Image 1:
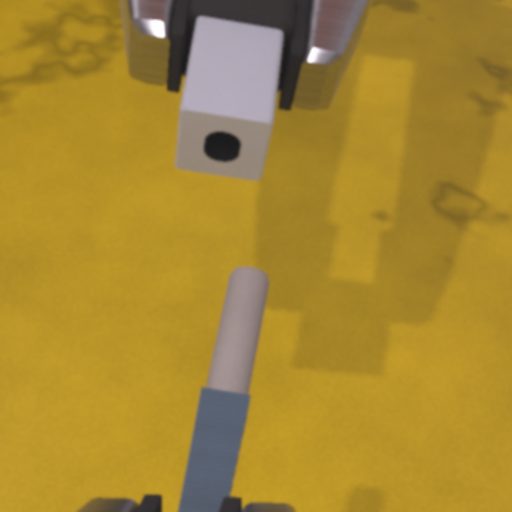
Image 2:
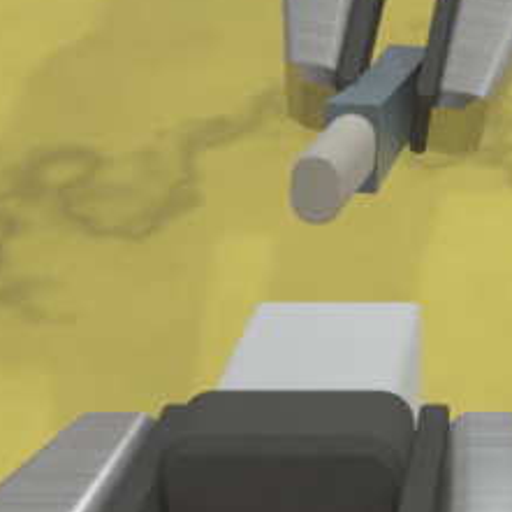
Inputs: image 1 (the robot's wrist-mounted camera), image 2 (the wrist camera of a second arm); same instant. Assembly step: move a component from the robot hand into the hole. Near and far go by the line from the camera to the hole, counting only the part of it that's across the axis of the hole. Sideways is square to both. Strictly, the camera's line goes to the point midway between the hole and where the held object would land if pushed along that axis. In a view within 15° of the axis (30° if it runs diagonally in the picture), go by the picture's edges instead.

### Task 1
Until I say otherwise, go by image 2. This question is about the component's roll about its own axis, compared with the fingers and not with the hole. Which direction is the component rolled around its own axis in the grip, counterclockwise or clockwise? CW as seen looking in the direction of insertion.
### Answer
Clockwise

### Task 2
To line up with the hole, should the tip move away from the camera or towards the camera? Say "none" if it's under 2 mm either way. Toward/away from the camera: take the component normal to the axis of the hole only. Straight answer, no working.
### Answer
Away

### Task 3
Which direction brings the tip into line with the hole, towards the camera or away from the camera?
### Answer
Away

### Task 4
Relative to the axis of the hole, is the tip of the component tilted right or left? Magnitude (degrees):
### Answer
Left, 5 degrees

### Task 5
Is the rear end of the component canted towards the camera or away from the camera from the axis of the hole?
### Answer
Away

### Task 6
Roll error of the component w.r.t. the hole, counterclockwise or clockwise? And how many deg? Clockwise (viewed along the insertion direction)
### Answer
Counterclockwise, 3 degrees

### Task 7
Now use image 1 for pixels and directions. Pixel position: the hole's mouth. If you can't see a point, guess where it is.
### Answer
[222, 147]

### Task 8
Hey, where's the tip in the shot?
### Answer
[250, 278]

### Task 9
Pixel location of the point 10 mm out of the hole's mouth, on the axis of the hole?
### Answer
[214, 197]

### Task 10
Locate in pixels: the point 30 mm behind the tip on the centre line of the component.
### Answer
[207, 489]

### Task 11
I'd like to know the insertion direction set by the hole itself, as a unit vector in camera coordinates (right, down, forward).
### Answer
[0.04, -0.82, 0.57]

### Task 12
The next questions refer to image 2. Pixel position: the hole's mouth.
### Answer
[340, 391]

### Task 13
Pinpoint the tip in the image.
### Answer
[314, 190]

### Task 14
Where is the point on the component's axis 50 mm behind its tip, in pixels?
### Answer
[398, 94]

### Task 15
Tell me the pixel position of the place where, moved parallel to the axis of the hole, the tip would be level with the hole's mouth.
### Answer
[262, 297]

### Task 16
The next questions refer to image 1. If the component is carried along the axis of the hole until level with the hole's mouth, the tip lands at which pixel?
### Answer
[269, 120]
